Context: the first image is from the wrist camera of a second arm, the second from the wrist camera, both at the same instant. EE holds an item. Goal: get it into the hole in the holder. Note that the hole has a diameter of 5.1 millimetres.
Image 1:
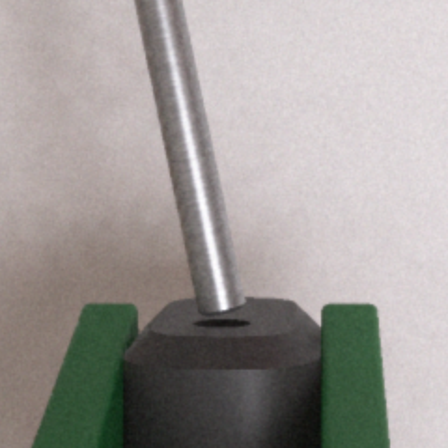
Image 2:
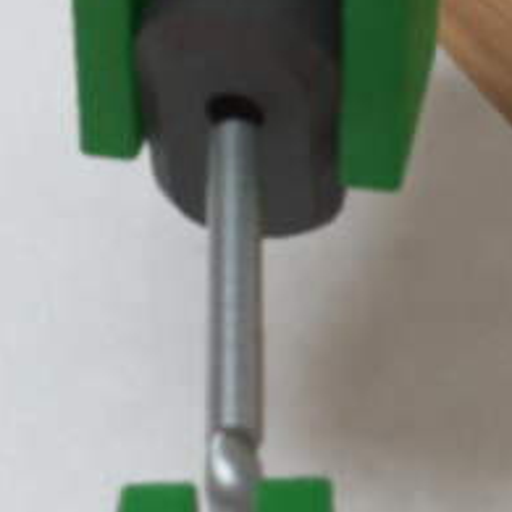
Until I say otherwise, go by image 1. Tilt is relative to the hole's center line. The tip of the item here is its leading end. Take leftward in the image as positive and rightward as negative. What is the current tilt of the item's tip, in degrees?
-11.7°
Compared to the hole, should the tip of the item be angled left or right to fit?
Left.
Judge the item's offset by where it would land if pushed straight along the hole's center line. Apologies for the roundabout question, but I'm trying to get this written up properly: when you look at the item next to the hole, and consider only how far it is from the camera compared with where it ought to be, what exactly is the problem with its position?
It's too far from the camera
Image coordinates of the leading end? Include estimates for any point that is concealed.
(222, 311)
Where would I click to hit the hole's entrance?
(222, 323)
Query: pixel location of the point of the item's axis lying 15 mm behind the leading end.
(188, 146)
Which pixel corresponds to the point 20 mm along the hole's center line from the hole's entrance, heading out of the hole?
(221, 95)
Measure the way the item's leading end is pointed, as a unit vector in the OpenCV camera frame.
[0.21, 0.98, -0.04]
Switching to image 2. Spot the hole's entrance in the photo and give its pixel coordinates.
(234, 113)
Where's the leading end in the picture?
(235, 134)
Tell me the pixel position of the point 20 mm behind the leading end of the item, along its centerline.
(234, 337)
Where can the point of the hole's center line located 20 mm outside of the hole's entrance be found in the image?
(180, 315)
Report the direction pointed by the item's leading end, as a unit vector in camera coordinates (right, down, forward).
[-0.01, -0.75, 0.66]
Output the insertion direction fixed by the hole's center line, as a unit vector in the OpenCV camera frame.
[0.19, -0.75, 0.63]
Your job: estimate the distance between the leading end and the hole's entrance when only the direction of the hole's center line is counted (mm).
0.8
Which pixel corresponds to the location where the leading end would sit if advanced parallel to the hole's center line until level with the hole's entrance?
(237, 127)
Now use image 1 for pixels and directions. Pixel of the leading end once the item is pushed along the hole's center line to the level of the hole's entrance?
(222, 320)
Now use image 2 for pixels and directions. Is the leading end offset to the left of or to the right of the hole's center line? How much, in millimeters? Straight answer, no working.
0.5 mm right
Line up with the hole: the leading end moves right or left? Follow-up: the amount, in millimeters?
0.5 mm left
